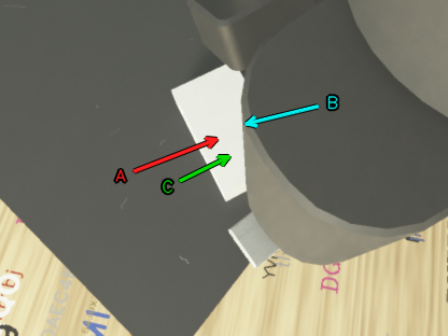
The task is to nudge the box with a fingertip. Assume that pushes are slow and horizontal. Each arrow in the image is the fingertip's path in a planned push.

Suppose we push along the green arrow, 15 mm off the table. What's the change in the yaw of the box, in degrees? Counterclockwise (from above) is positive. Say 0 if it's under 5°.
22

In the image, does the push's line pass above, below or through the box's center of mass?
Below it

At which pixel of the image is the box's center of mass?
(229, 129)

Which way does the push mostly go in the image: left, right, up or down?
right

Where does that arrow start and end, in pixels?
From (180, 180) to (228, 157)
